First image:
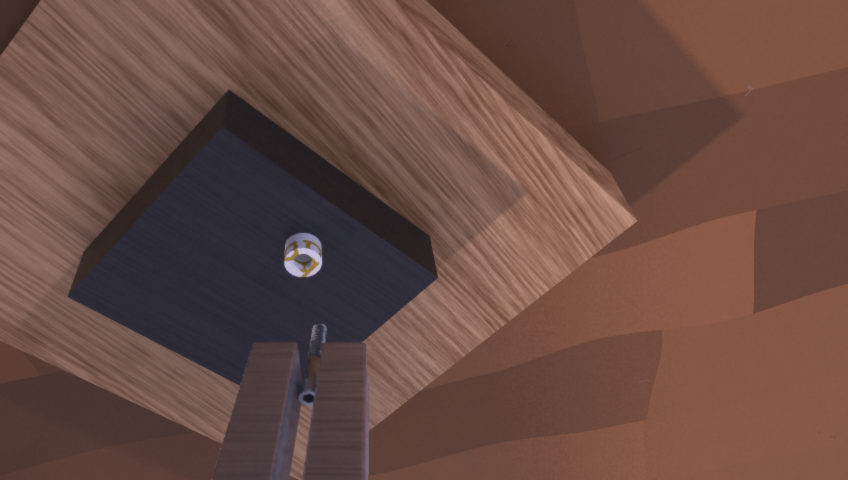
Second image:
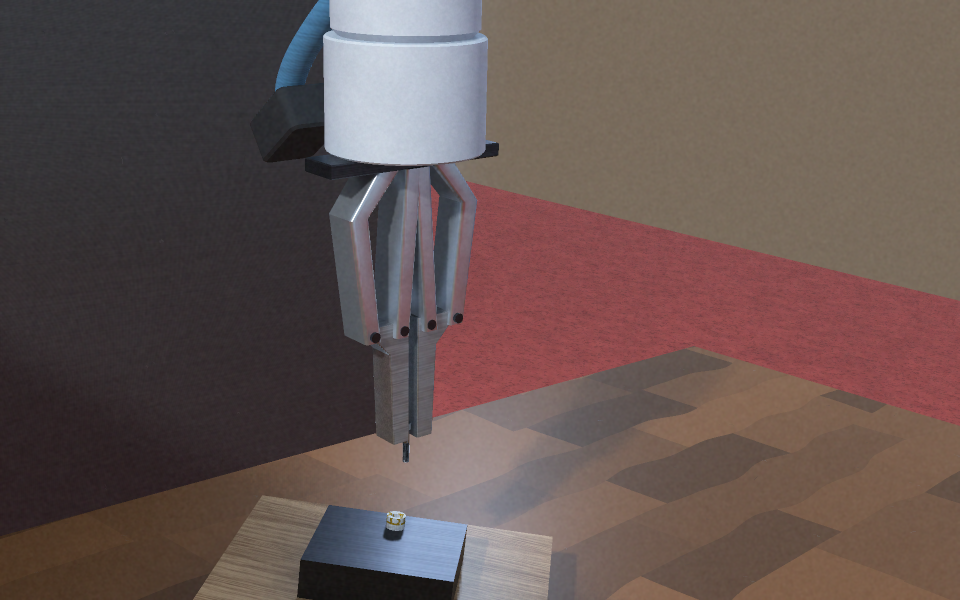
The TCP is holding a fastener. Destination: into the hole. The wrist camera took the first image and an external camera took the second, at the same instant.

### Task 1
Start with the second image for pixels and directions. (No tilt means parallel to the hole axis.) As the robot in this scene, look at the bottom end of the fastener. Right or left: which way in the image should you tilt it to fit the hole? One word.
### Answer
left

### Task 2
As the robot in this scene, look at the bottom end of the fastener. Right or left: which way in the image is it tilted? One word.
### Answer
right

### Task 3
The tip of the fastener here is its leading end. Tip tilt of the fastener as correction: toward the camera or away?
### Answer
As correction, the tip should be tilted 4° toward the camera.

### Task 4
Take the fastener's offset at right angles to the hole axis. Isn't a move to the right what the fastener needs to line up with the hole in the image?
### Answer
No

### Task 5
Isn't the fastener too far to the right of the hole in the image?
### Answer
Yes

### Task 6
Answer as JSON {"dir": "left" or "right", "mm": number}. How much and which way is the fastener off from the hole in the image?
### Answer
{"dir": "right", "mm": 1.6}

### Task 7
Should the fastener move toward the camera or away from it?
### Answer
toward

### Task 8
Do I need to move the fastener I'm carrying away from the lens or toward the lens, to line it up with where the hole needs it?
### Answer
I need to move it toward the lens.
